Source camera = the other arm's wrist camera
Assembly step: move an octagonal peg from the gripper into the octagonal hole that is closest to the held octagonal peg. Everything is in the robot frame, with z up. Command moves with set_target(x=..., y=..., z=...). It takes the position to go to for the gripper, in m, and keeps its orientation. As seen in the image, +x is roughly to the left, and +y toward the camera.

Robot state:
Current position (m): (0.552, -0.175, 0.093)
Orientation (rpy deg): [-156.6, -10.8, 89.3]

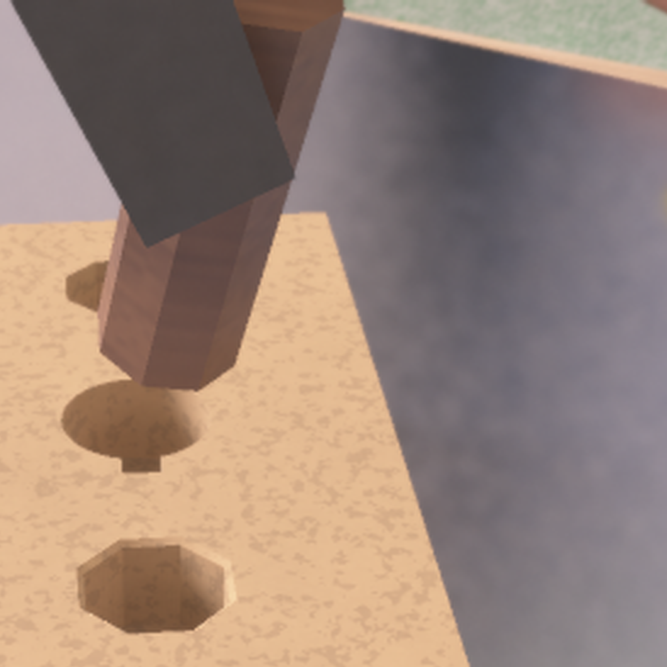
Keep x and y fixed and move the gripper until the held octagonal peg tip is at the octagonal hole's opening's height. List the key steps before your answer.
Now at (0.552, -0.175, 0.093)
Move by (0.000, 0.000, -0.021)
x: 0.552 + 0.000 = 0.552
y: -0.175 + 0.000 = -0.175
z: 0.093 - 0.021 = 0.072
So: set_target(x=0.552, y=-0.175, z=0.072)
